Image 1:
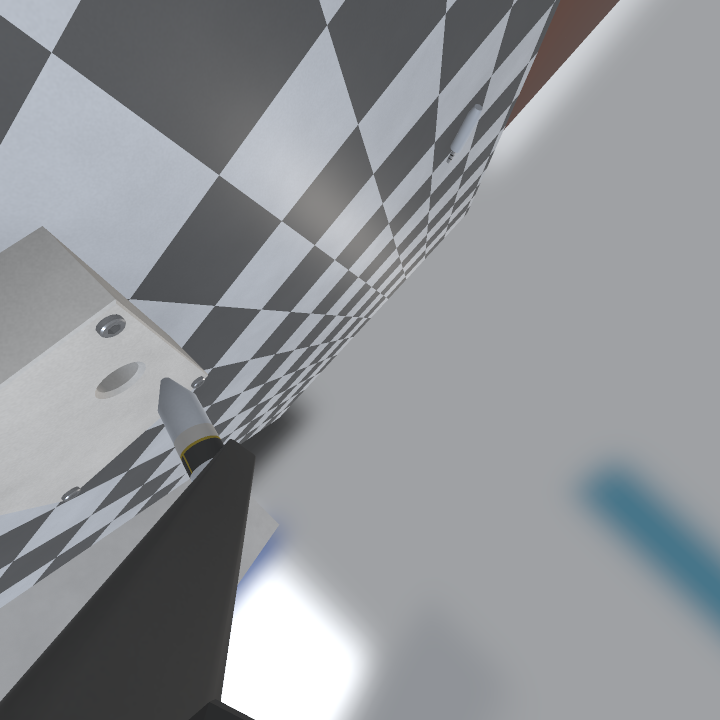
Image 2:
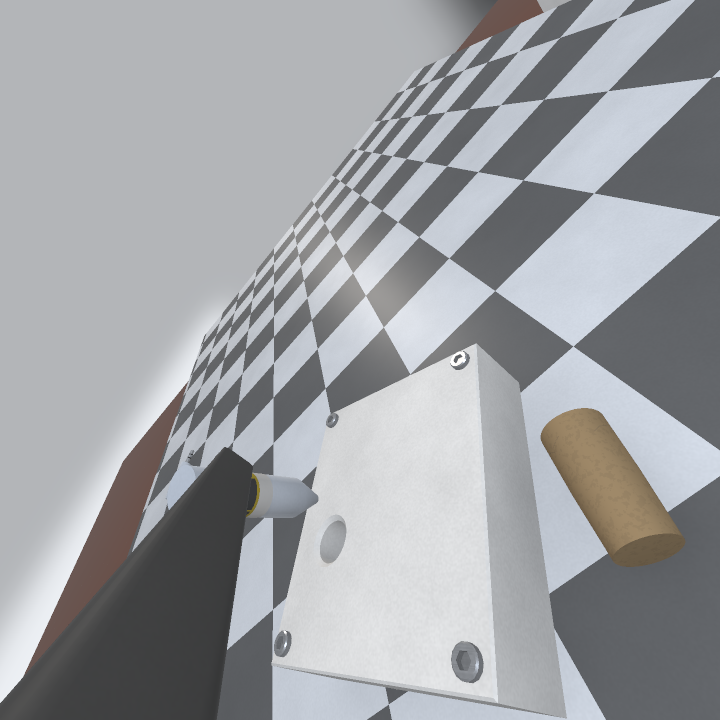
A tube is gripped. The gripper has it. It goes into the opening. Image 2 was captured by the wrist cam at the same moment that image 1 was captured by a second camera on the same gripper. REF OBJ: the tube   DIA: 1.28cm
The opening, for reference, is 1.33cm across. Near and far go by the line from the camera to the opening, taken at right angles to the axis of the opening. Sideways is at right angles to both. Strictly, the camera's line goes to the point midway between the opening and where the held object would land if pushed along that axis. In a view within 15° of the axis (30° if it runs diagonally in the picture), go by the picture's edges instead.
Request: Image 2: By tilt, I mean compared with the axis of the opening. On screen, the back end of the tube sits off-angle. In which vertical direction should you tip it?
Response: Up
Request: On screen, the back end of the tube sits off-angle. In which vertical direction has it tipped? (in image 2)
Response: Down
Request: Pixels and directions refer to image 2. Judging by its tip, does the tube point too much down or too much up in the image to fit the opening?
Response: up
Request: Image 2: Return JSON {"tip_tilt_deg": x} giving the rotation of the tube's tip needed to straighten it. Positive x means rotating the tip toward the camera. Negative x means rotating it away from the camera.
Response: {"tip_tilt_deg": 17}
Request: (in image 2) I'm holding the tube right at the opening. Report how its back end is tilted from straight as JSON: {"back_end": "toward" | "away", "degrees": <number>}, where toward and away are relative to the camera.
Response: {"back_end": "toward", "degrees": 17}
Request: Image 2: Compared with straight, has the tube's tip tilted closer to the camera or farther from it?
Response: Farther from the camera.
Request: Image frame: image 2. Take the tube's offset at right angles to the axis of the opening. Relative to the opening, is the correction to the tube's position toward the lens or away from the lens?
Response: Toward the lens
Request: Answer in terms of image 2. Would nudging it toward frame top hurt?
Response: Yes
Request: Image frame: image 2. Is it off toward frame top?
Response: Yes
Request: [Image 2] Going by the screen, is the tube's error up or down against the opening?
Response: The error is up on the screen.
